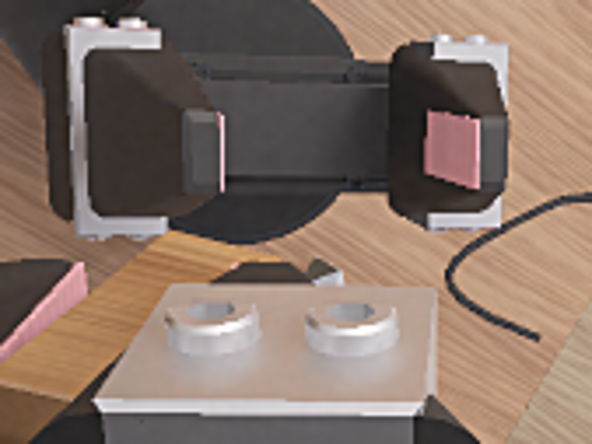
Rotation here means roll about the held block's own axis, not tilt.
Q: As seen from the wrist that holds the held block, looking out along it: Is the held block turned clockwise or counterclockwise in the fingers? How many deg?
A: clockwise, 14 degrees
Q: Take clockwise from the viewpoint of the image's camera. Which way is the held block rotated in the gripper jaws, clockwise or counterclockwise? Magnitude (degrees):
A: clockwise, 14 degrees
